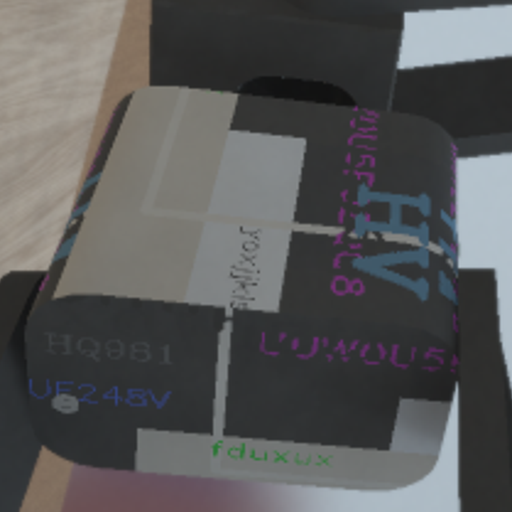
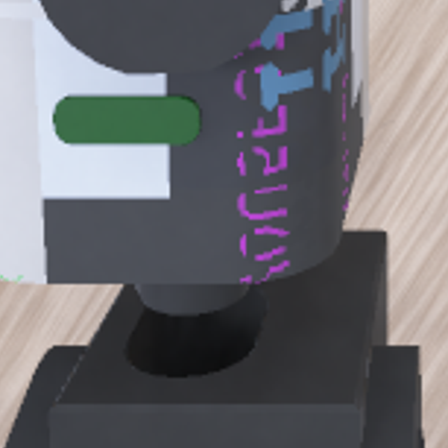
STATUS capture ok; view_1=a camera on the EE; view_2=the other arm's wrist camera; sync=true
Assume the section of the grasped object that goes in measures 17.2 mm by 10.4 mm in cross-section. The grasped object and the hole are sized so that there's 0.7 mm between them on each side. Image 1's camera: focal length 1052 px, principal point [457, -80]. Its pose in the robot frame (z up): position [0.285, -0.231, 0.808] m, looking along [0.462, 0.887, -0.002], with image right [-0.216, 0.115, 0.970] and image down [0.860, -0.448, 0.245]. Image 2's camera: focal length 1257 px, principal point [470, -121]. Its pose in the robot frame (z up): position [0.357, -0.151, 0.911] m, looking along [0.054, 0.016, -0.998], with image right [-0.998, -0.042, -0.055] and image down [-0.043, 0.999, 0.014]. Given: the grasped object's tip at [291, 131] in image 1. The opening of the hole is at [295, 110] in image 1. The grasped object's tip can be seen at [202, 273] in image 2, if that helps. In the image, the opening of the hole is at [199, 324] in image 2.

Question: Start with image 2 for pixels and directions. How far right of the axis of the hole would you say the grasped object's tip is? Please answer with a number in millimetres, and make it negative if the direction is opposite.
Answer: 0.4
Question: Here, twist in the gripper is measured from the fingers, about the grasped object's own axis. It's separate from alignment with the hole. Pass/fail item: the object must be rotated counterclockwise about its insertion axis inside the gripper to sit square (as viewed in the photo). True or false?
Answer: True
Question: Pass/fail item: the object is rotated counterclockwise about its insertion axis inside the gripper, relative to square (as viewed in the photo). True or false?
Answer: False
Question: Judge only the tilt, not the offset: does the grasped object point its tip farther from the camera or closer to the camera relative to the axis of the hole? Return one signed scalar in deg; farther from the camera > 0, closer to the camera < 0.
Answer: 0
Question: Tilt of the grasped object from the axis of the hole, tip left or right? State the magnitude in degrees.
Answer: 0 deg
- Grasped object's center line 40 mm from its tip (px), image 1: [247, 371]
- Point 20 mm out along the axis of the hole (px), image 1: [277, 209]
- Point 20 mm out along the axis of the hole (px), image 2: [193, 126]
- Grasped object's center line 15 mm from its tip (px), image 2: [197, 123]
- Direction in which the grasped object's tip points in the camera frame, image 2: [0.00, 0.99, 0.15]
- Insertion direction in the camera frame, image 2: [0.00, 0.99, 0.15]
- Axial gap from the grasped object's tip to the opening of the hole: 5.3 mm
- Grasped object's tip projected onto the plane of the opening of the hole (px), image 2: [204, 324]
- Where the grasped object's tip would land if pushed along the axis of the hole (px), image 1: [296, 108]
